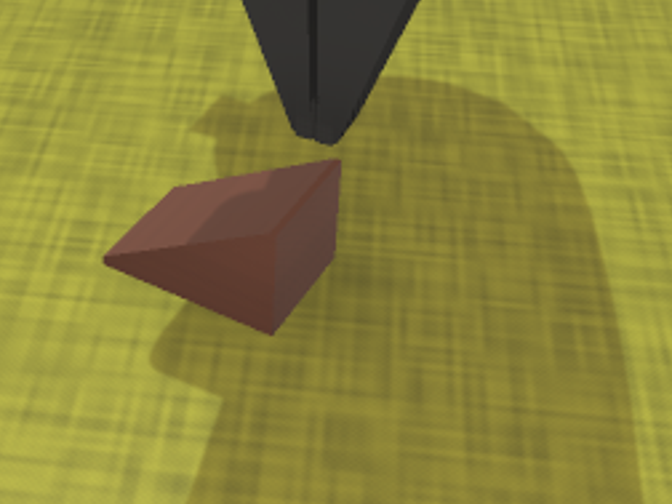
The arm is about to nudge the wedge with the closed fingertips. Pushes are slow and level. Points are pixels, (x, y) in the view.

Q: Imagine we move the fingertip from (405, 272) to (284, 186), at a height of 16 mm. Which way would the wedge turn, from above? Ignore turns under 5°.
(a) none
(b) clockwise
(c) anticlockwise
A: c
